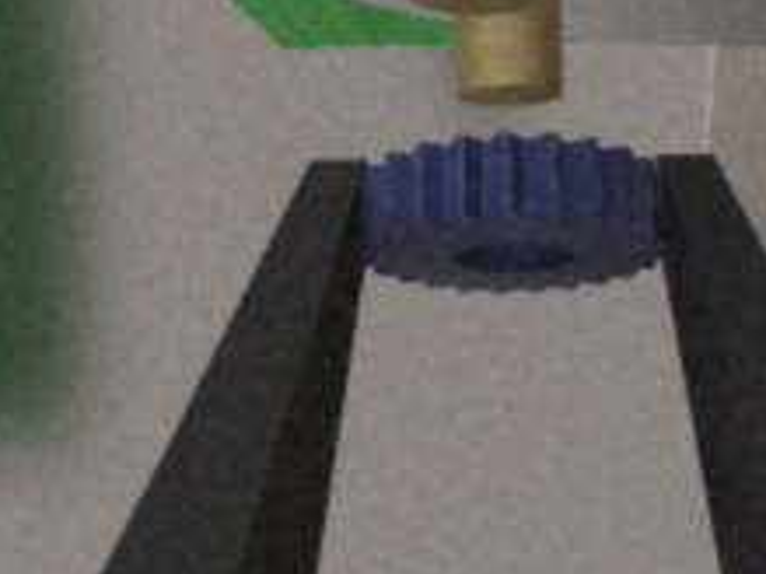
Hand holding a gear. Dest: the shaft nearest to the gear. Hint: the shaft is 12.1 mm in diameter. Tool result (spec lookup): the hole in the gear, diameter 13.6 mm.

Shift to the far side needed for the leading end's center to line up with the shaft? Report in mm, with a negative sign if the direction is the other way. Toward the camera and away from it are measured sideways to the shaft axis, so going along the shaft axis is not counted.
-1
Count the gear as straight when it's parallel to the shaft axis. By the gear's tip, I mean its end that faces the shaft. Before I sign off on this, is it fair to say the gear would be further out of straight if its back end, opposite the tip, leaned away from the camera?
No
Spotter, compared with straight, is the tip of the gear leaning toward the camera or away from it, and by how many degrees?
Away from the camera, 11°
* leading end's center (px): (512, 185)
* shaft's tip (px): (510, 95)
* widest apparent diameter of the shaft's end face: 106 px
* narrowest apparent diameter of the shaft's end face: 21 px
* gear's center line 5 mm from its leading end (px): (512, 227)
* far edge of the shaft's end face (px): (510, 106)
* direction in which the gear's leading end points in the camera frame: [-0.02, -0.95, 0.31]
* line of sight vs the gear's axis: 72°
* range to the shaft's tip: 13.2 cm
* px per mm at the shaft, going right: 8.7
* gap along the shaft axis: 10 mm
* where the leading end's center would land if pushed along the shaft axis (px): (510, 97)
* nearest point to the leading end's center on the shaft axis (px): (511, 184)
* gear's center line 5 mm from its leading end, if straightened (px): (512, 229)
